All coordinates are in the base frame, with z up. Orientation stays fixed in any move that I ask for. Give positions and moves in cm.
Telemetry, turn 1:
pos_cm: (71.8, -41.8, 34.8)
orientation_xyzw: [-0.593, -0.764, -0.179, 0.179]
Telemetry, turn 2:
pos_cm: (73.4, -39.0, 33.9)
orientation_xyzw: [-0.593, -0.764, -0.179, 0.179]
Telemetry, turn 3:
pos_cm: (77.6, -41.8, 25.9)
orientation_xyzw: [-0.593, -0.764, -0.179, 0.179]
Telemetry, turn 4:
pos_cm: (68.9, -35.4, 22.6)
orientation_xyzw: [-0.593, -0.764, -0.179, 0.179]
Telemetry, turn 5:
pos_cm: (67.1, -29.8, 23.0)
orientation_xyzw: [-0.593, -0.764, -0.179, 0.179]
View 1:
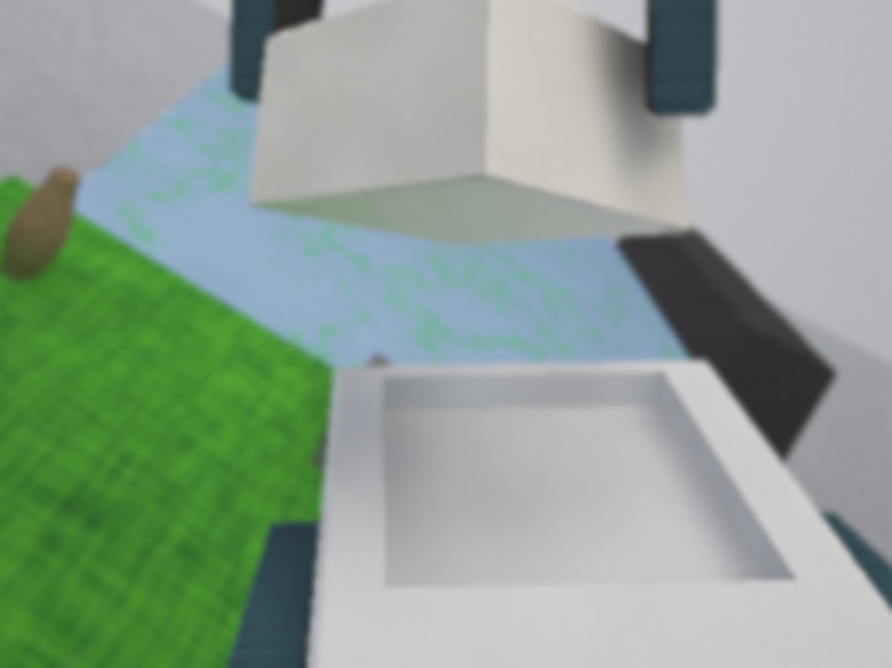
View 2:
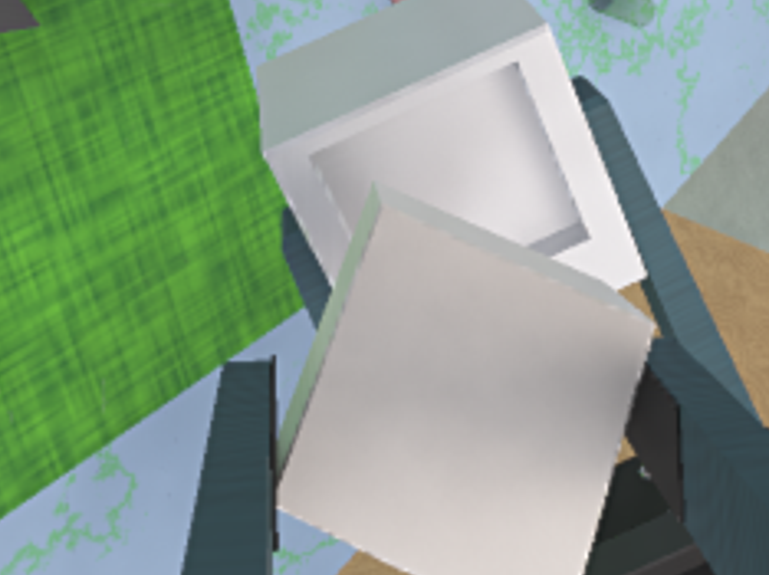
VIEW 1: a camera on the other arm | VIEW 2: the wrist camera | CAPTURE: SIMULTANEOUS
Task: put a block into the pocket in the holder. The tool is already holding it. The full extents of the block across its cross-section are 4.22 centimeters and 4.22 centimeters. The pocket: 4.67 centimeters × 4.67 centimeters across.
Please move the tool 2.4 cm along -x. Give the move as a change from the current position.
(-2.4, 0.0, 0.0)
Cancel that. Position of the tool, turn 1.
(71.8, -41.8, 34.8)
